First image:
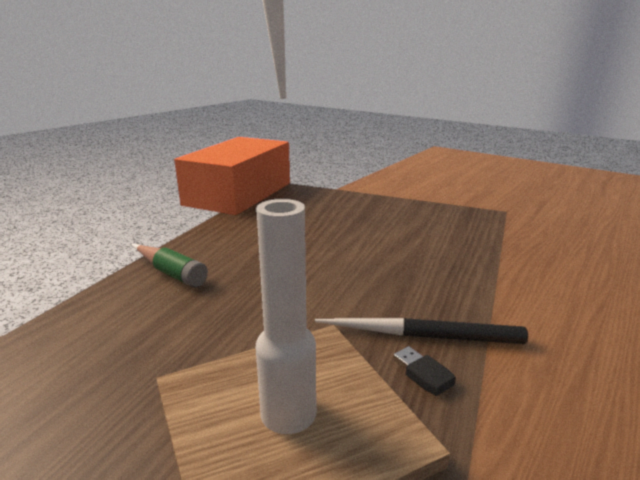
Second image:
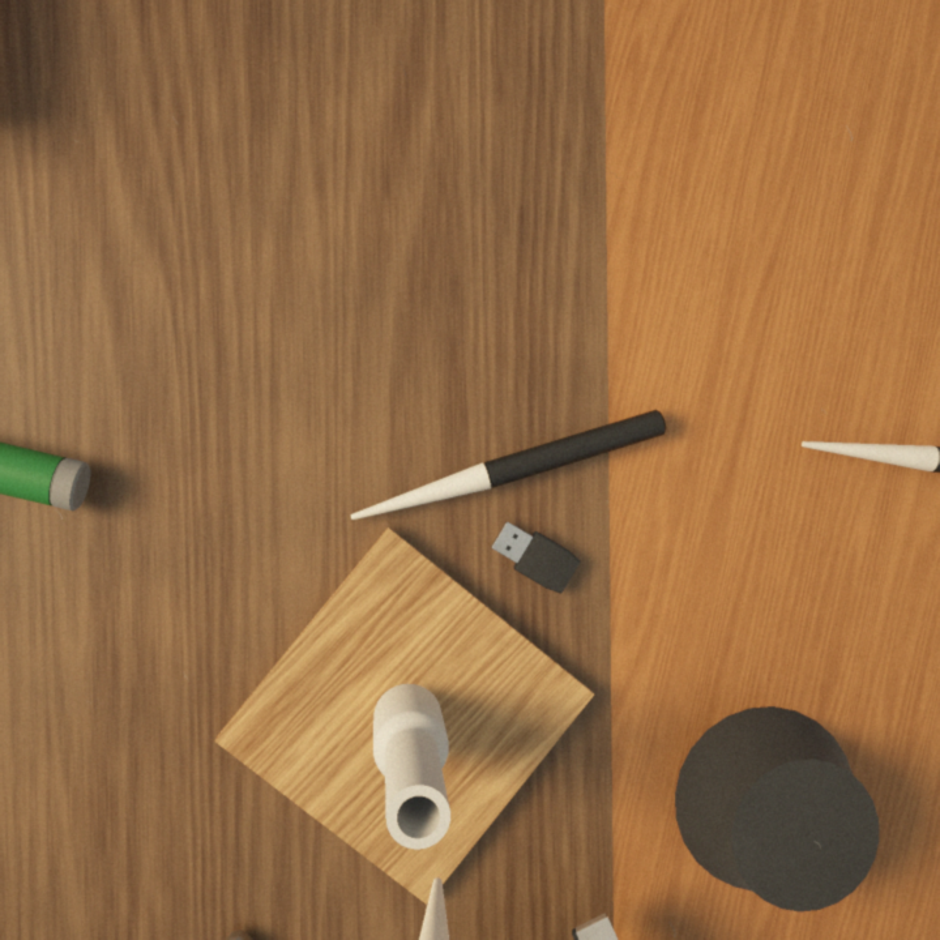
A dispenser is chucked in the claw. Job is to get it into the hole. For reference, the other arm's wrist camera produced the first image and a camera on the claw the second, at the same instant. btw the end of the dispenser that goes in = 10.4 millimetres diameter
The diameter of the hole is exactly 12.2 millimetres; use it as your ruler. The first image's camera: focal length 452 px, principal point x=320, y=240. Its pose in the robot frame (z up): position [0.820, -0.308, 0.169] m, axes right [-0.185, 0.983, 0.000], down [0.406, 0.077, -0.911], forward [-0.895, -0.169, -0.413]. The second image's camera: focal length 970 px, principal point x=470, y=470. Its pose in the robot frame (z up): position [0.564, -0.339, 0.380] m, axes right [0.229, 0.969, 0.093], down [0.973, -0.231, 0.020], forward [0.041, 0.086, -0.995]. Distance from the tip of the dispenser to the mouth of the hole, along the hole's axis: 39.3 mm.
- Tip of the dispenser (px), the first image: x=283, y=98
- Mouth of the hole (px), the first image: x=280, y=207
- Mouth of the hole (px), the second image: x=418, y=817
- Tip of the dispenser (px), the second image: x=437, y=881
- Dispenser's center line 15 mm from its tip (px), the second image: x=436, y=911
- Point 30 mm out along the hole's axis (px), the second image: x=423, y=862
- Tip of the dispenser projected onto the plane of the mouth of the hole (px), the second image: x=429, y=819
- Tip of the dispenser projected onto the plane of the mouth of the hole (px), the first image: x=286, y=209
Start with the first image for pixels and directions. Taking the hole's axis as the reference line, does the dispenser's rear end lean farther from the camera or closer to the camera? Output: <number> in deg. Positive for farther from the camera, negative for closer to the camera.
2
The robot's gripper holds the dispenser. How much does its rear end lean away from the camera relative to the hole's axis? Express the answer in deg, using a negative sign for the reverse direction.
2
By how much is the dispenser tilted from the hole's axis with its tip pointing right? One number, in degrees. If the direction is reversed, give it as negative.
4
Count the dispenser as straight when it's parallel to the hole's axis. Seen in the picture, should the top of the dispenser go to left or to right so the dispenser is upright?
right
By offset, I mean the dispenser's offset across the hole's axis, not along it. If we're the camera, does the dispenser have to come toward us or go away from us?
away from us
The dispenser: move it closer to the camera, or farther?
Farther
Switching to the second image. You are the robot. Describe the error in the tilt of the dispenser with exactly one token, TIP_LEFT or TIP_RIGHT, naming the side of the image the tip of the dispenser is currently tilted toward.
TIP_RIGHT
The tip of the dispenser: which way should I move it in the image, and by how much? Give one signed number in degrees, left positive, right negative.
5°
